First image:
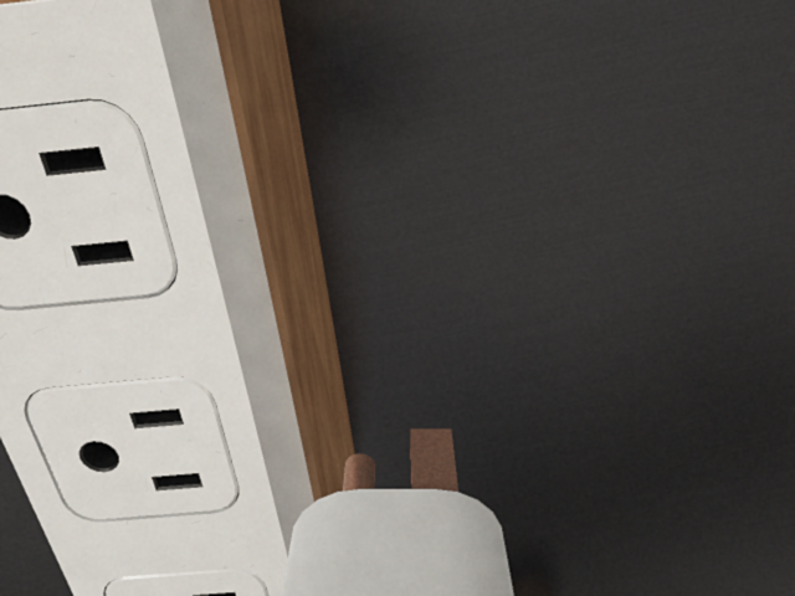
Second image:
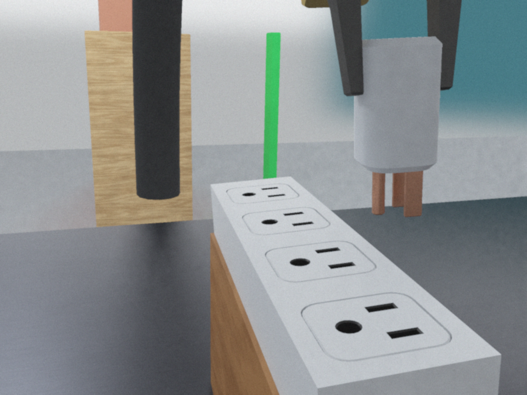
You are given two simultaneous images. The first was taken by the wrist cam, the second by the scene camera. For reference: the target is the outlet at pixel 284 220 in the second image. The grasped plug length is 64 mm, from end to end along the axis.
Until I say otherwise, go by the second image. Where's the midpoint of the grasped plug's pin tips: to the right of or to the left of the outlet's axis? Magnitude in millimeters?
right, 41 mm
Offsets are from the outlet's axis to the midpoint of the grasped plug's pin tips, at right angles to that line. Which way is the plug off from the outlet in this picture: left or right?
right
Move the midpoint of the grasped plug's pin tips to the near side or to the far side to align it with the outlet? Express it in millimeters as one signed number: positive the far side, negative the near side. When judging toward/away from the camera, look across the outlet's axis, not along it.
-8
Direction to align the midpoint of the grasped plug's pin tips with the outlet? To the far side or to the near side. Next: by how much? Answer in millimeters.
near side, 8 mm
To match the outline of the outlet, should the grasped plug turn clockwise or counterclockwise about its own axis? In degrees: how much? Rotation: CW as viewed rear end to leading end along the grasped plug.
counterclockwise, 5.9 degrees
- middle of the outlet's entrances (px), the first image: (135, 453)
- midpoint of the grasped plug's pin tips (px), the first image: (397, 463)
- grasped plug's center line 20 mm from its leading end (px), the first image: (397, 564)
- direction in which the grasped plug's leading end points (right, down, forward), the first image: [0.00, -0.45, 0.89]
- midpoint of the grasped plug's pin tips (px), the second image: (393, 212)
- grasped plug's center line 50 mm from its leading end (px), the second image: (396, 77)
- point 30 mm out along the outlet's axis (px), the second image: (281, 141)
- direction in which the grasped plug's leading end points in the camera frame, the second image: [0.05, 0.96, 0.28]
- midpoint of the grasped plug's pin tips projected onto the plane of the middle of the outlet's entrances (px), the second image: (393, 212)
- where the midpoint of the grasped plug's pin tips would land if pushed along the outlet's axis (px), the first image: (397, 462)
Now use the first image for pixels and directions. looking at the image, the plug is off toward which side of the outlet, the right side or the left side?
the right side
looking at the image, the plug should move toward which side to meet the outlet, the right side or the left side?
the left side
